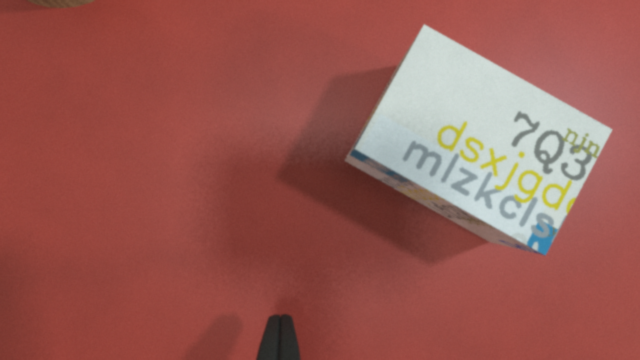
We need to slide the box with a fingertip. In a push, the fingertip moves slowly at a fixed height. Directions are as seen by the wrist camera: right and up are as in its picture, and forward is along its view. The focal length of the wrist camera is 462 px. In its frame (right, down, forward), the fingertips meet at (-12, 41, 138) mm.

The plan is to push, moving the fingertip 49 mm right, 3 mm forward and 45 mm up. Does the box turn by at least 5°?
No.
